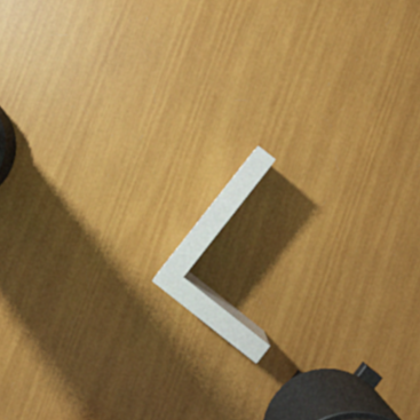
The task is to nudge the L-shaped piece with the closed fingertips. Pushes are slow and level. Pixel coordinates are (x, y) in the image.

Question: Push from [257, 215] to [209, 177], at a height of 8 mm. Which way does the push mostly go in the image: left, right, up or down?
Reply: left

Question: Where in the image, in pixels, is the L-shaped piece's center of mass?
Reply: [215, 255]

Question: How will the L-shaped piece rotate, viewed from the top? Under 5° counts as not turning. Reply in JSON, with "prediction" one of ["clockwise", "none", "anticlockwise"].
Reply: {"prediction": "anticlockwise"}
